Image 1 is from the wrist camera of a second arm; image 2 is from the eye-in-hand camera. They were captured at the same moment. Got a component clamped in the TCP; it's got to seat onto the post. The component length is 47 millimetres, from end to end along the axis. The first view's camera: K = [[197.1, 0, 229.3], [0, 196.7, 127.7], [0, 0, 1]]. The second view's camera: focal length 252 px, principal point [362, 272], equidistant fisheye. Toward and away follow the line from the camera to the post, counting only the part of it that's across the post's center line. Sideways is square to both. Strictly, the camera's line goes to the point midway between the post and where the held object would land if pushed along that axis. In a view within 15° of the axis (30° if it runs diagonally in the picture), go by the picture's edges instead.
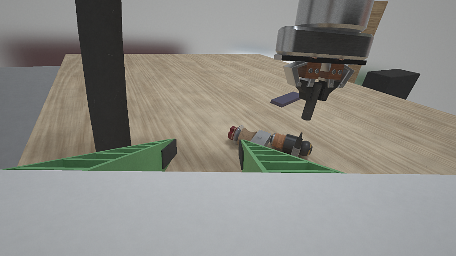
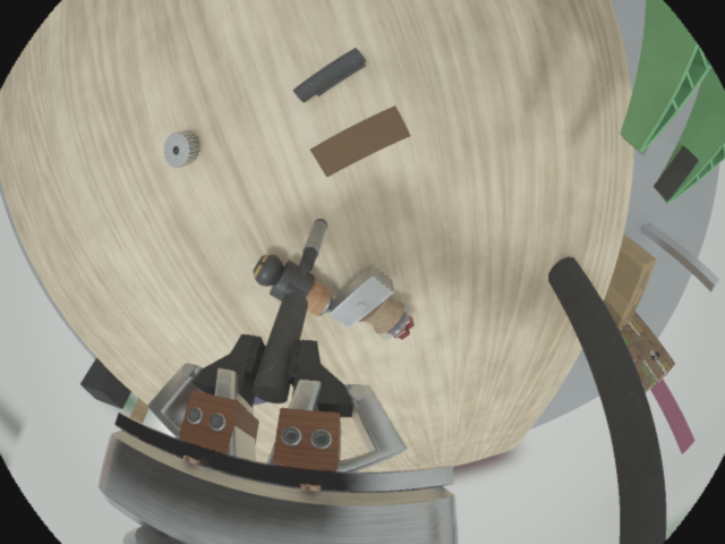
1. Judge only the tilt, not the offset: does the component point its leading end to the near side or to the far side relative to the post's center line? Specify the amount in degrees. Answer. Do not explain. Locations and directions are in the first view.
0°
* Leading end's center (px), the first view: [305, 118]
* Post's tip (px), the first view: [301, 132]
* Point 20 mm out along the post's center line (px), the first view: [305, 119]
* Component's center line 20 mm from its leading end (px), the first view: [310, 104]
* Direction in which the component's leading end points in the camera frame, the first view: [-0.09, 0.87, 0.49]
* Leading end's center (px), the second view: [295, 302]
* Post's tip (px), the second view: [302, 275]
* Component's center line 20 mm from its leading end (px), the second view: [285, 335]
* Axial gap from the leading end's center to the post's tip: 22 mm
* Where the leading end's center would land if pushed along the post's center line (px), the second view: [303, 275]
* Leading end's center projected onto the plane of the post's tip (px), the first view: [301, 132]
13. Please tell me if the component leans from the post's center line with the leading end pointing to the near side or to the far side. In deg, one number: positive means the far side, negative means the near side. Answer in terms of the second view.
0
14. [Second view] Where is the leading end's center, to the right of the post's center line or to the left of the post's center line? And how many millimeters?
1 mm right
